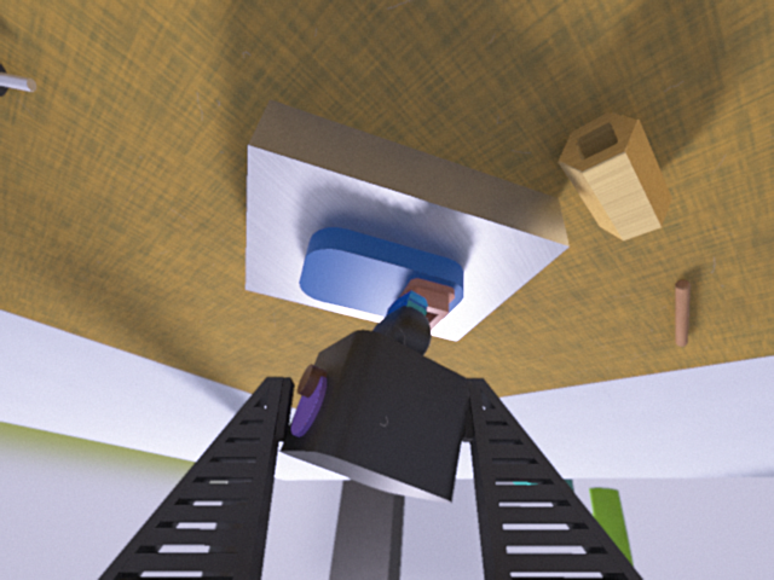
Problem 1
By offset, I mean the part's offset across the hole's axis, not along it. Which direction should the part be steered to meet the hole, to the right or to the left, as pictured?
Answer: It should be steered to the right.

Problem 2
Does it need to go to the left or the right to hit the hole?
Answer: right

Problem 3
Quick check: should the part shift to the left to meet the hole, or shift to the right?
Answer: It should shift to the right.

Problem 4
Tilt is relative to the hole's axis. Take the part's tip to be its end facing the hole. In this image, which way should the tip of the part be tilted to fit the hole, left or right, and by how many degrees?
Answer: Left, 10 degrees

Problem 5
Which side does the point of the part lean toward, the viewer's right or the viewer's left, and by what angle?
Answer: The viewer's right, 10°

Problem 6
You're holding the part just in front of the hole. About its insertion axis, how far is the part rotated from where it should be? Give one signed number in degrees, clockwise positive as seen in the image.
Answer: +12°

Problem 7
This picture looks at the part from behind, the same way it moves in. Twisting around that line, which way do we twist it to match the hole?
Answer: Counterclockwise.

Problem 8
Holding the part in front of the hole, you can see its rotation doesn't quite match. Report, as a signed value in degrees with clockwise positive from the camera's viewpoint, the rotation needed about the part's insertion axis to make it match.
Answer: -12 degrees

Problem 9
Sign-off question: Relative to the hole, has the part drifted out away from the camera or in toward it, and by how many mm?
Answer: In toward the camera, 15.9 mm

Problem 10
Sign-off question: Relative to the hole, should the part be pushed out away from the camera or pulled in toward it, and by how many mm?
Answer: Out away from the camera, 15.9 mm

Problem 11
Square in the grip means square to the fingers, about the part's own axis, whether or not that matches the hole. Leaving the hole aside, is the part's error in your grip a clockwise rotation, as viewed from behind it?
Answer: Yes

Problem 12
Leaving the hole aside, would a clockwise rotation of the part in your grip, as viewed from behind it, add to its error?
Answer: Yes

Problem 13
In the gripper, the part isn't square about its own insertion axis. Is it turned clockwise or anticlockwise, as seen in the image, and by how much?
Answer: clockwise, 29°
